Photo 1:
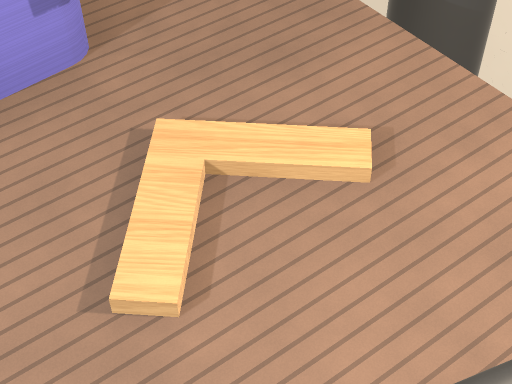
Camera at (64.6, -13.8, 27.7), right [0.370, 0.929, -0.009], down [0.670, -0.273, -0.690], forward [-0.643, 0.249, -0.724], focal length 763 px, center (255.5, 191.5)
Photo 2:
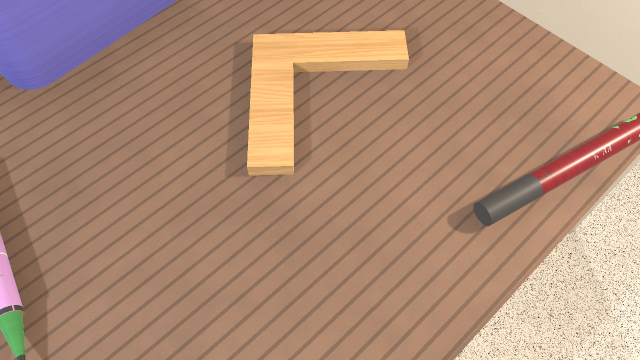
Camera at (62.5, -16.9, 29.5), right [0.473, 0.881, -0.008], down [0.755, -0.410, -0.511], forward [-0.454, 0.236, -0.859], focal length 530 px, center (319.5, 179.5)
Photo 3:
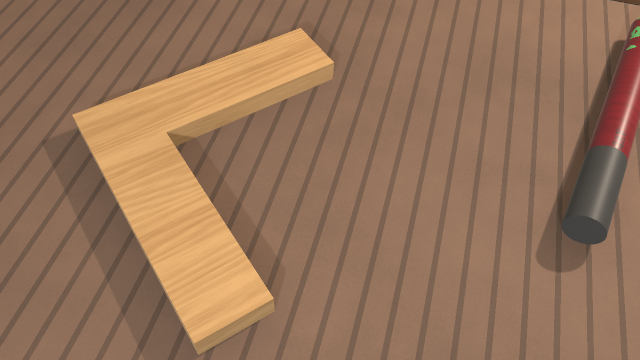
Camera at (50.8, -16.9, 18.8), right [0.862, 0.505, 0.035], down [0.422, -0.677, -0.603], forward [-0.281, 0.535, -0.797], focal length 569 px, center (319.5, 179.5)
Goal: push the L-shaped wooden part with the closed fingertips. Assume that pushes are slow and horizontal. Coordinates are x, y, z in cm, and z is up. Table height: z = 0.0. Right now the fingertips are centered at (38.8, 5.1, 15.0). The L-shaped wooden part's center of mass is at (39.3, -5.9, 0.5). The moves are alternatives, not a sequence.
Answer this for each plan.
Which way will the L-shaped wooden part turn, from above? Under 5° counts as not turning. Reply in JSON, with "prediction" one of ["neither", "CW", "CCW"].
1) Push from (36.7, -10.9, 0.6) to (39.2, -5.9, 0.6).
{"prediction": "neither"}
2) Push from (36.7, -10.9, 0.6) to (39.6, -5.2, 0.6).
{"prediction": "neither"}
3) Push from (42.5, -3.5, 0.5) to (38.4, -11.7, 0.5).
{"prediction": "CW"}
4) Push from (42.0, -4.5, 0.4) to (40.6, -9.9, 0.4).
{"prediction": "CW"}
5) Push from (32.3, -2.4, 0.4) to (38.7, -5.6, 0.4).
{"prediction": "neither"}
